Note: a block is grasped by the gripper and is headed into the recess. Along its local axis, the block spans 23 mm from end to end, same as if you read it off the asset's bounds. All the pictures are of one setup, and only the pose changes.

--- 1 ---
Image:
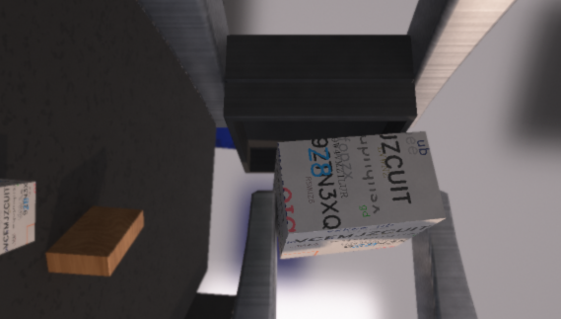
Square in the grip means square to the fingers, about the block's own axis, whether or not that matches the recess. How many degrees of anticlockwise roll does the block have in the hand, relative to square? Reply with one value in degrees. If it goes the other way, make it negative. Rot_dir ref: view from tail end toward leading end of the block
-5

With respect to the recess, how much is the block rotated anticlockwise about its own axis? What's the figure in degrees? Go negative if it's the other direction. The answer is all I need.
-5
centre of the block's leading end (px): (339, 164)
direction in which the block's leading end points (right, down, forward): [-0.12, -0.94, 0.31]

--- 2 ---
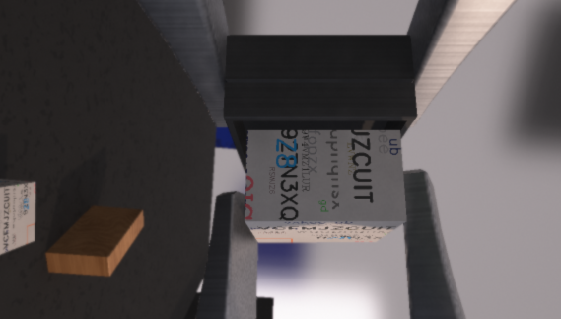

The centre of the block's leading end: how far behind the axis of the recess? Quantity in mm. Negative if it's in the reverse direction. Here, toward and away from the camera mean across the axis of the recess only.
-1.4

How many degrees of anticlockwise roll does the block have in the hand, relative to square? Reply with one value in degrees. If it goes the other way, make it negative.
-24

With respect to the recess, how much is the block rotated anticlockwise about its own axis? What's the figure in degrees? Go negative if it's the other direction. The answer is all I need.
0
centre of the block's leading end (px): (319, 155)
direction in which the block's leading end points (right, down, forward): [0.00, -0.97, 0.26]

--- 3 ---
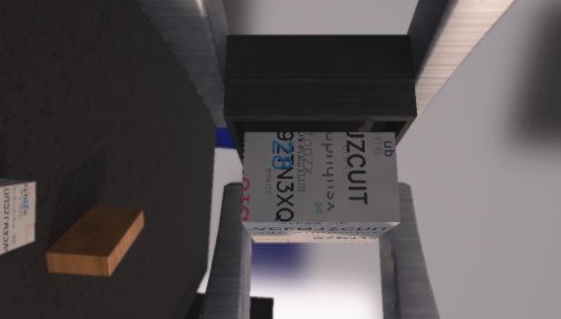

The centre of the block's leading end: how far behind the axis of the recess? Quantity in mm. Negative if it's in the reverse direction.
0.0

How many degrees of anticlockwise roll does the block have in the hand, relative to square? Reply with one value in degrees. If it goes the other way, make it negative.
0

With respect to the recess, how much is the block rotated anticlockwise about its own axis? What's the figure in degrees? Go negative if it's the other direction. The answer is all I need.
0
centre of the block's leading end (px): (315, 156)
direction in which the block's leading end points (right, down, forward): [0.00, -0.97, 0.26]

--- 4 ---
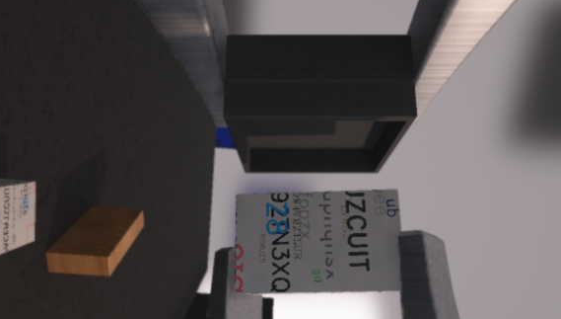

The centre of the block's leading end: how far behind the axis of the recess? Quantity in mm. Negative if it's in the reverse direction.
-2.8

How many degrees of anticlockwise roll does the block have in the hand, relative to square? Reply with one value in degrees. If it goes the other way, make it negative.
-31

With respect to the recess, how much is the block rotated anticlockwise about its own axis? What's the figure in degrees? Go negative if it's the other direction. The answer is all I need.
+4
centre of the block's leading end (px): (316, 208)
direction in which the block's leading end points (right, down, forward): [-0.02, -0.97, 0.26]

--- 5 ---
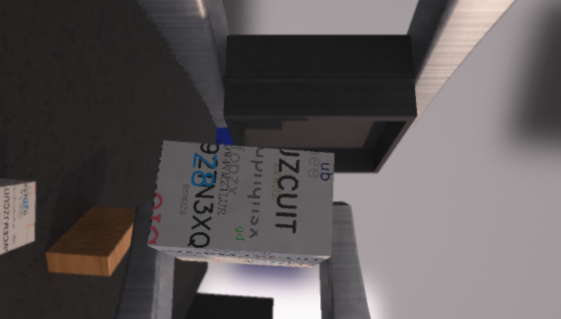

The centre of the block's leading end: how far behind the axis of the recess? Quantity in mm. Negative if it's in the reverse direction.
-10.8

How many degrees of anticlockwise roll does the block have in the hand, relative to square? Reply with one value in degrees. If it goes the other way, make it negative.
0

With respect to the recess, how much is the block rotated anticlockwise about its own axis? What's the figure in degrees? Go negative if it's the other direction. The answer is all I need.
-4
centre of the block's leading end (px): (251, 171)
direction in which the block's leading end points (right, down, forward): [0.05, -0.97, 0.25]

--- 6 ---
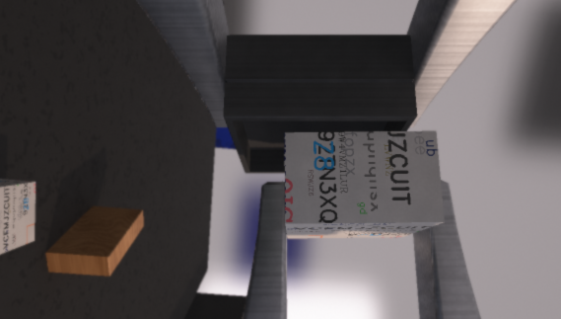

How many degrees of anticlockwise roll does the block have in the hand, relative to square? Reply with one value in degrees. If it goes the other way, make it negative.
0

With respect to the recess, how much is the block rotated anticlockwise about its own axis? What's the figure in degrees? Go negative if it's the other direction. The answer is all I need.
0
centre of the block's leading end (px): (350, 153)
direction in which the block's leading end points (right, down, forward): [-0.01, -0.98, 0.21]

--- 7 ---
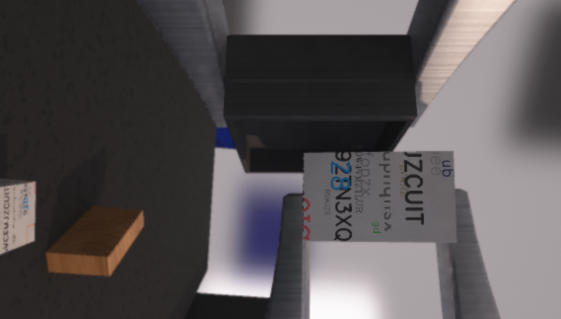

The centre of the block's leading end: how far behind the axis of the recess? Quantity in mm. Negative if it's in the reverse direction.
+5.1

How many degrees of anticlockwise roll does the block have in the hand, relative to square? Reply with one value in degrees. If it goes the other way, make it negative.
0

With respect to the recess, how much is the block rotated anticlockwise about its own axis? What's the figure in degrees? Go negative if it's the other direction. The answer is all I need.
+6
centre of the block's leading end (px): (371, 164)
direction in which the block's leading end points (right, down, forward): [0.01, -0.99, 0.12]

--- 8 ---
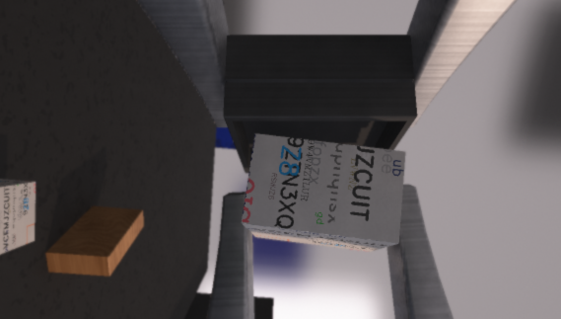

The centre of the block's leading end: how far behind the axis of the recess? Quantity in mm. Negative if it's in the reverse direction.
+0.2

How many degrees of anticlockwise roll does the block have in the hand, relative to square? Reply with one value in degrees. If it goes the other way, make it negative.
0

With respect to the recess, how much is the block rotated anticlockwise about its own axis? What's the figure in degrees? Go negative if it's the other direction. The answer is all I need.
0
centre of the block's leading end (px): (324, 162)
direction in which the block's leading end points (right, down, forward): [0.13, -0.97, 0.20]
